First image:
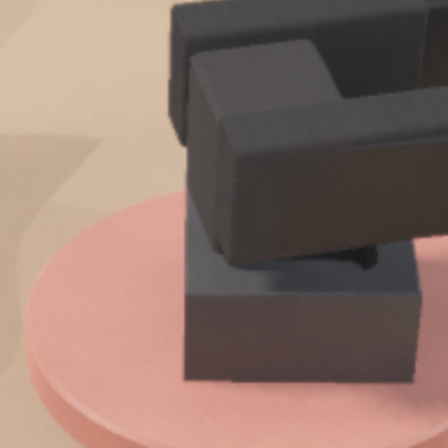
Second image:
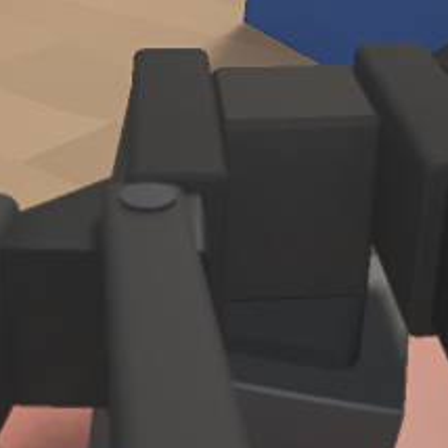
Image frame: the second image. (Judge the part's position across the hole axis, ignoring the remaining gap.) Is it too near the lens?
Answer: No

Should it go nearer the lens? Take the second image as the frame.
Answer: Yes

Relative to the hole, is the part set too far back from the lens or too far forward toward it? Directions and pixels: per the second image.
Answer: Too far back from the lens, 6 mm.

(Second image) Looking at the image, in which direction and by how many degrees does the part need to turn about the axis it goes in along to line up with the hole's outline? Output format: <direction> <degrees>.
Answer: clockwise 14

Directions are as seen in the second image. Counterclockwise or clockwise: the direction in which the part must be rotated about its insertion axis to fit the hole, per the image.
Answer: clockwise

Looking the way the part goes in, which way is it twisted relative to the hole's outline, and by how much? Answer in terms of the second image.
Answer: Counterclockwise, 14°

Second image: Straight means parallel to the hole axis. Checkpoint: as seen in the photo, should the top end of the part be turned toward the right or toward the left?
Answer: right

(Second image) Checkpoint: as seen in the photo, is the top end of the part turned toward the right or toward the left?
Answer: left

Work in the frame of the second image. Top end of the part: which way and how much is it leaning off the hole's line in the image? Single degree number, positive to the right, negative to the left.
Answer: -6°
